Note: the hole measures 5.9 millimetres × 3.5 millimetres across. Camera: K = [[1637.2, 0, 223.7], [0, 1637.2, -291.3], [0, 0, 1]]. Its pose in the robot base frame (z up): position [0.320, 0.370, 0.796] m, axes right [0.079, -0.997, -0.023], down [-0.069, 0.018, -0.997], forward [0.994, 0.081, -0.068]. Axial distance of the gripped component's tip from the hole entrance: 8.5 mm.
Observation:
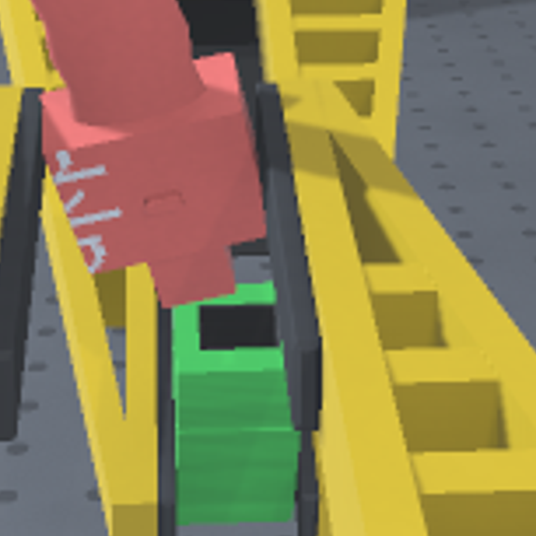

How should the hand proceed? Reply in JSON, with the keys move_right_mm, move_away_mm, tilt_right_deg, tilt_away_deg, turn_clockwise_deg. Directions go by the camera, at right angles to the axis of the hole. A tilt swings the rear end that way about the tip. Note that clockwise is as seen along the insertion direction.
{"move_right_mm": 3.2, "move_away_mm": 1.9, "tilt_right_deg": 12, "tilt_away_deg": 0, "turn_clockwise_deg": 4}
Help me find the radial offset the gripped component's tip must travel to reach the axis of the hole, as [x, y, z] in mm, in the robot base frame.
[1.8, -3.1, 0.9]
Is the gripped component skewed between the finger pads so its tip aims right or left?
right
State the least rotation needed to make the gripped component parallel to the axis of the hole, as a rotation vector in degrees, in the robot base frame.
[10, 0, 6]
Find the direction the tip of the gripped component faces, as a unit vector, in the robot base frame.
[0.55, -0.12, -0.83]
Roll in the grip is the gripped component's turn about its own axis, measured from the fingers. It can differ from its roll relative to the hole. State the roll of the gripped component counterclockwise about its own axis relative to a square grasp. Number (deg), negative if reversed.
4.2
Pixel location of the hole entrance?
(238, 326)
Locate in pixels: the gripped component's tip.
(198, 283)
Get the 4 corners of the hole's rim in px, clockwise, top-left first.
(200, 307), (275, 304), (278, 346), (201, 348)
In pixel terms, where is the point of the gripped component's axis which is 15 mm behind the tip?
(156, 155)
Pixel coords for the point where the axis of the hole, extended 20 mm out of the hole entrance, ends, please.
(245, 165)
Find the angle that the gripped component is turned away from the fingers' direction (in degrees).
68.6
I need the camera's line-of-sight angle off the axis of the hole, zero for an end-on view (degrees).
31.8
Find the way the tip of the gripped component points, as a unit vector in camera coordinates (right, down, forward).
[0.18, 0.79, 0.59]
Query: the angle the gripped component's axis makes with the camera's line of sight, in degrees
35.5
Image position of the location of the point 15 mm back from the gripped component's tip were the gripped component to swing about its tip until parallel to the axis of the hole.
(200, 155)
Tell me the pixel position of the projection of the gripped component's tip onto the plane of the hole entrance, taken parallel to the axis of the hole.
(197, 347)
